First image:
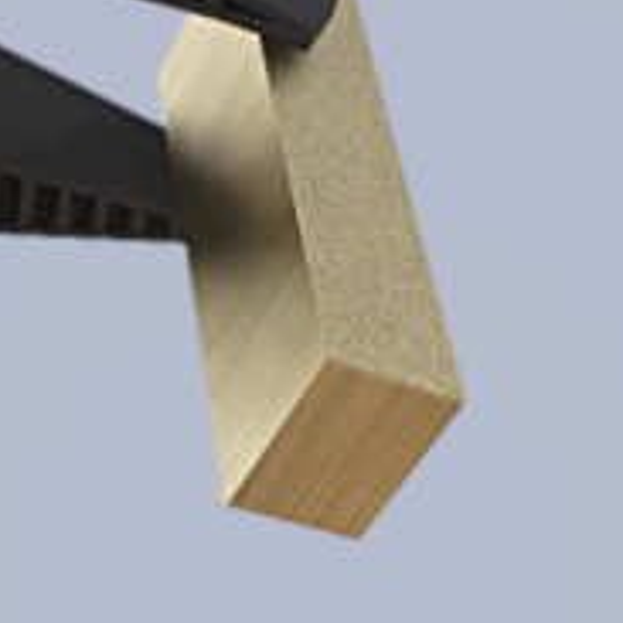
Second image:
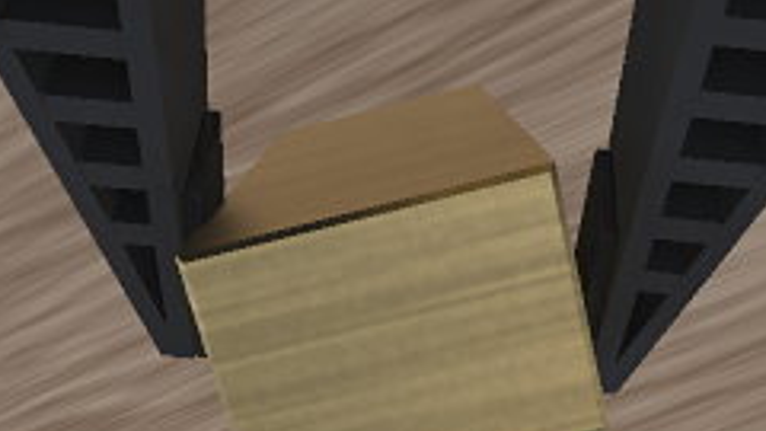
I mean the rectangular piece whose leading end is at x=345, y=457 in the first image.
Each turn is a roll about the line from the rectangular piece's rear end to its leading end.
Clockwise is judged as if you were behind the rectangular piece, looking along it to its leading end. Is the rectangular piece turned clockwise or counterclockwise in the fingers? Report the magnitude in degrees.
19° counterclockwise

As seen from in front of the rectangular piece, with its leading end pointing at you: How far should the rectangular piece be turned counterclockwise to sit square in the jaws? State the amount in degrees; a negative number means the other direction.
+19

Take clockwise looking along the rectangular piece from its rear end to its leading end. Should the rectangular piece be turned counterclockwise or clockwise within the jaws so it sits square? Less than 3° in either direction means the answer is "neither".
Clockwise

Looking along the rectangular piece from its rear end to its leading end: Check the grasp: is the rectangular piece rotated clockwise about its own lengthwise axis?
No
